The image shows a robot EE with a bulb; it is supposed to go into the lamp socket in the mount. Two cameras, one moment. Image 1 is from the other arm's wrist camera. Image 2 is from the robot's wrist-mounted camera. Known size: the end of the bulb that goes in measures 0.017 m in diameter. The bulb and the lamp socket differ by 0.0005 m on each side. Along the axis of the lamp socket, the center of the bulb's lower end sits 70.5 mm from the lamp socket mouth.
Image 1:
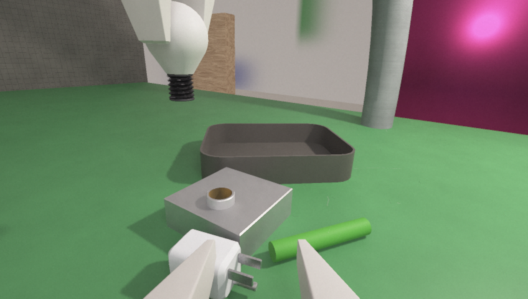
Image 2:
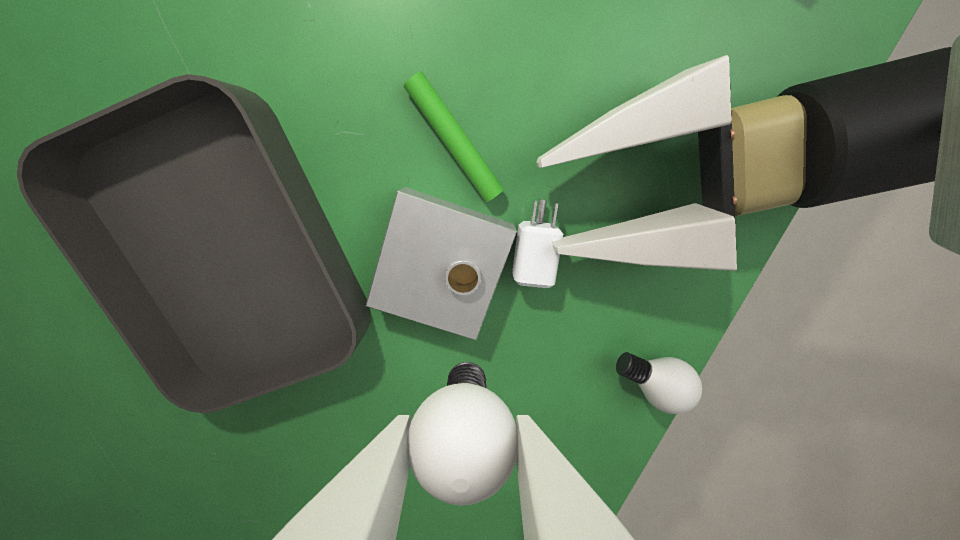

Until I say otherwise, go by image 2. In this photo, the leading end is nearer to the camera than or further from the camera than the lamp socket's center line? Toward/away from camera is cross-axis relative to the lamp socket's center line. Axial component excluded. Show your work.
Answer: Image 2: leading end at (467, 377), lamp socket at (463, 278)
Image 1: leading end at (182, 99), lamp socket at (220, 193)
Let g be the gap along the axis, d the offset away from image 2's camera, and s the offset to the right in image 2
s ≈ 6.7 mm
In image 2 it looks 43.1 mm out along the axis: 0.31 g + 0.95 d - 0.04 s = 43.1
In image 1 it looks 63.8 mm out along the axis: 0.86 g + 0.25 d - 0.44 s = 63.8
Solving: g = 71.1 mm, d = 22.5 mm
Answer: further

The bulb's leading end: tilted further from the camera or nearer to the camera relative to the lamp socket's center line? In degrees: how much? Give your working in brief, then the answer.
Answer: If it were straight, the bulb would be seen about 32° from end-on
It's seen about 32° from end-on
Its rear end leans 32 - 32 = 0°
Answer: 0°
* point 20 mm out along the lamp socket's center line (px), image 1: (219, 169)
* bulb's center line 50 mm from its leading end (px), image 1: (175, 17)
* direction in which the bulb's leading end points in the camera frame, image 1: [-0.03, 0.94, 0.33]
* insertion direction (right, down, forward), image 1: [-0.03, 0.94, 0.34]
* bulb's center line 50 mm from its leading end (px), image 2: (461, 465)
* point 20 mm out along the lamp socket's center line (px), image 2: (461, 289)
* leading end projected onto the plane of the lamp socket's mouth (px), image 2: (470, 314)
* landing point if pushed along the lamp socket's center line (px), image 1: (189, 191)

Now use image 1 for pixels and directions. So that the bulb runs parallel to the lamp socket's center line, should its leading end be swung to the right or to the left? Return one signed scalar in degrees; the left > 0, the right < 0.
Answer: 0

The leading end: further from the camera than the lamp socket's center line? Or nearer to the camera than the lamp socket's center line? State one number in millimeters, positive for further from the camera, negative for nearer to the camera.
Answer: 7.3

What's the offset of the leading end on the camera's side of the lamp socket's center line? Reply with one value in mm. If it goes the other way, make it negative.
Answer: -7.3
